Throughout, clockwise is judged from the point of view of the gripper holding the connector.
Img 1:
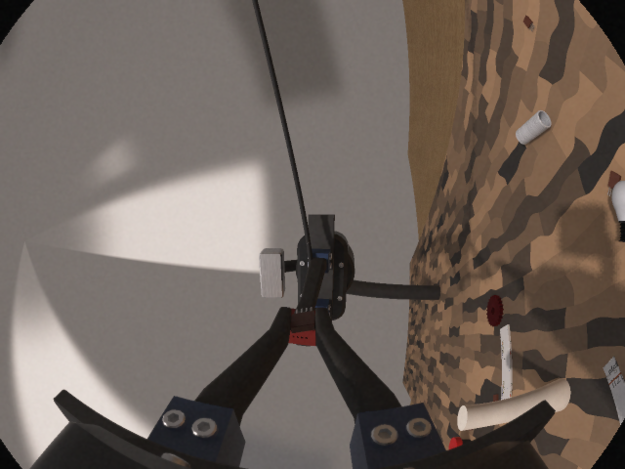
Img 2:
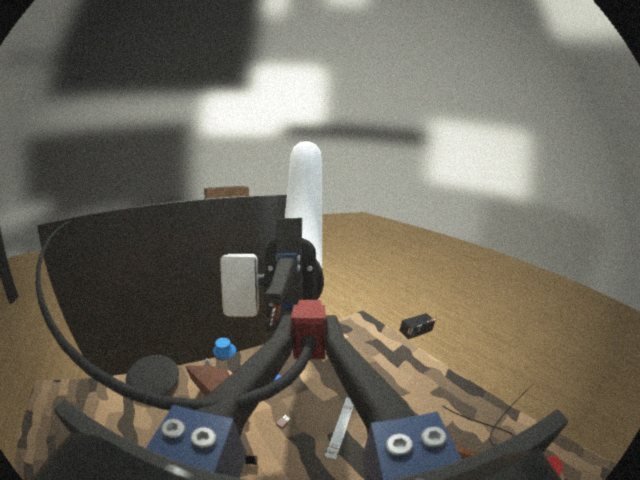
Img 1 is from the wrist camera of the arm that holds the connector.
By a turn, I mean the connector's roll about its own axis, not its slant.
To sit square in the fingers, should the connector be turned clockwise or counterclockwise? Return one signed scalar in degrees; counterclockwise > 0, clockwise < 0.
-12
